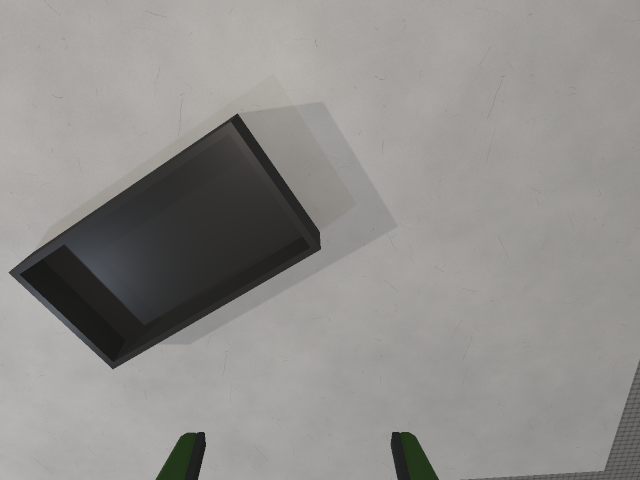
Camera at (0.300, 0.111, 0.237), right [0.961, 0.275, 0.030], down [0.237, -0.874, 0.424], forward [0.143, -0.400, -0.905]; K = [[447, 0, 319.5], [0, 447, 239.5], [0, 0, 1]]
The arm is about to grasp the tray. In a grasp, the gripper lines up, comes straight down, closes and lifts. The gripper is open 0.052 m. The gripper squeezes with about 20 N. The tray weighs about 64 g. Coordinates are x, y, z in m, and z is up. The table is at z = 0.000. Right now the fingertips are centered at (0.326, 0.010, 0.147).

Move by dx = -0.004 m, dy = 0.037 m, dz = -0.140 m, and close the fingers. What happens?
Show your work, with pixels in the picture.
Open fingertips: (263, 168) and (362, 170)
Their height above the table: 0.007 m
Way in: a finger hits the tray at (257, 173).
Answer: A finger hits the tray on the way in.

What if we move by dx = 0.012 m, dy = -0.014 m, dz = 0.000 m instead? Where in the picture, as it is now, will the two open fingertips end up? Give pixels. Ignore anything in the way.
(236, 476) and (411, 475)

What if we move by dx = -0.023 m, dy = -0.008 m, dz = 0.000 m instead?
(117, 443) and (304, 443)

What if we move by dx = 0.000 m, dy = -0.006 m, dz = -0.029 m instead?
(220, 380) and (371, 381)
